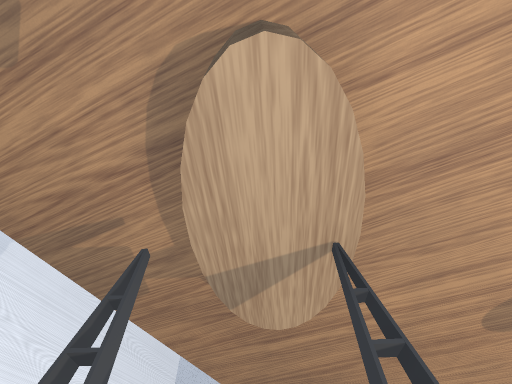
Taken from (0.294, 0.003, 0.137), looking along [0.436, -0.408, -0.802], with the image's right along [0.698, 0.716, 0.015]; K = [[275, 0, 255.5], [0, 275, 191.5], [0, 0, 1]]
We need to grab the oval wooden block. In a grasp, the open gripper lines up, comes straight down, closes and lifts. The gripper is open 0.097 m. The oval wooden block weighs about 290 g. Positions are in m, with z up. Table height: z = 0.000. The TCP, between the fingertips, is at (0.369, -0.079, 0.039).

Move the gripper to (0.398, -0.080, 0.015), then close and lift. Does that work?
Yes.

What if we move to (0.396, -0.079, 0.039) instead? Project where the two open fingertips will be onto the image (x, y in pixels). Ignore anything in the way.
(189, 274) and (359, 269)

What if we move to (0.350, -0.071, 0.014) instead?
(139, 195) and (313, 190)

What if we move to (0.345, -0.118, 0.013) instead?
(93, 231) and (249, 226)

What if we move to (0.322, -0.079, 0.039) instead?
(59, 203) and (272, 196)
